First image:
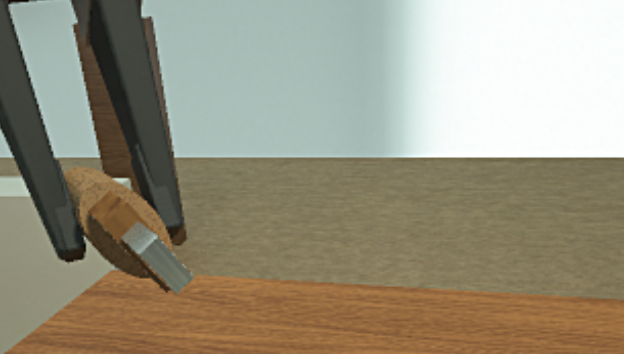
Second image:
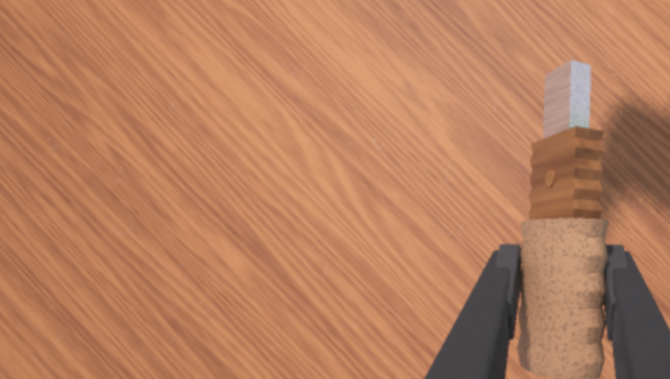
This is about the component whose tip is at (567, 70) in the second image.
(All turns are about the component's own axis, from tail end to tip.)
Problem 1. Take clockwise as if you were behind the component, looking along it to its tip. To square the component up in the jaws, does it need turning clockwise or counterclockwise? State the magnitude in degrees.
31 degrees counterclockwise
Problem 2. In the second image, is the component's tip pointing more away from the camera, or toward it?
away
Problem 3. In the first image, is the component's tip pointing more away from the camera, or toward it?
toward
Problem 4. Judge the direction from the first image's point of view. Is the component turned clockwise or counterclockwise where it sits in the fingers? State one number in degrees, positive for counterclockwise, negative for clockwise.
31
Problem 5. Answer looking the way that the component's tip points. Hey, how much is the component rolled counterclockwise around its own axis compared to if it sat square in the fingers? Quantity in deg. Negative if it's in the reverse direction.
-31
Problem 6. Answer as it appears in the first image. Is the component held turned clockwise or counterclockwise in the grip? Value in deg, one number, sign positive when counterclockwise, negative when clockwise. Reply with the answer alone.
31
